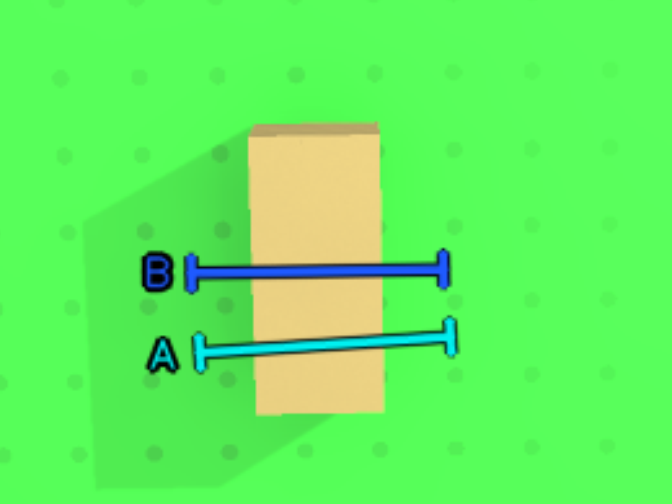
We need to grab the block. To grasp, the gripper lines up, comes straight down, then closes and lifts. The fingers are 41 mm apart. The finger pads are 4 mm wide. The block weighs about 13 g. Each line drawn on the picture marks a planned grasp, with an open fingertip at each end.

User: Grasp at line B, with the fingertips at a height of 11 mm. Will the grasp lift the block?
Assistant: Yes
